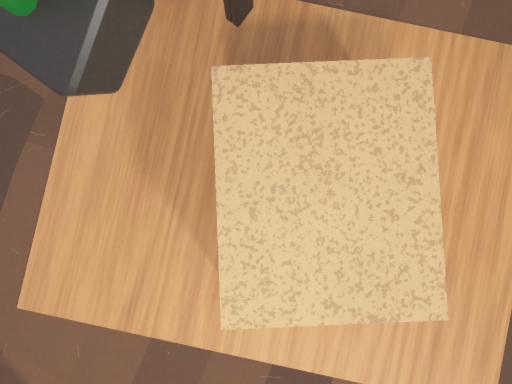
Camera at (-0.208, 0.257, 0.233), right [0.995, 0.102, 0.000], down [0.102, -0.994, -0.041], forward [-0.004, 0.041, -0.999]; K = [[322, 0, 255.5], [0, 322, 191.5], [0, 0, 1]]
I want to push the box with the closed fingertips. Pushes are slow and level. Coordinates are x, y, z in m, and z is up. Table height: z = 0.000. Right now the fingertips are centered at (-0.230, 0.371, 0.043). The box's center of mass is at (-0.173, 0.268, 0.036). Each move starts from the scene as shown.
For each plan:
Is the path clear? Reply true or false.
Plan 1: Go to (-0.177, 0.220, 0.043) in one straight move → false
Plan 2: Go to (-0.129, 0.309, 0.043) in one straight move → false
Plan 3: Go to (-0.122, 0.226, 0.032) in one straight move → false
